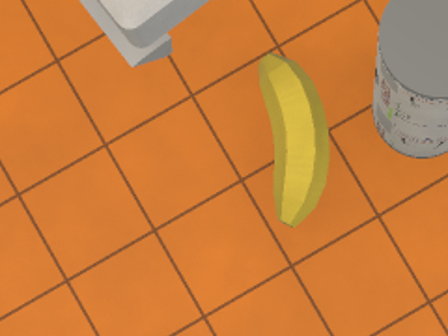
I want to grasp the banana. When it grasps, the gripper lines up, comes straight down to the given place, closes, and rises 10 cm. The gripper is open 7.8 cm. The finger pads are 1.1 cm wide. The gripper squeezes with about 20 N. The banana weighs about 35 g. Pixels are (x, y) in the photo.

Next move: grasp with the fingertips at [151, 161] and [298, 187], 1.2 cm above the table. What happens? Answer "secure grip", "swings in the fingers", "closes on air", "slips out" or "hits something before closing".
hits something before closing
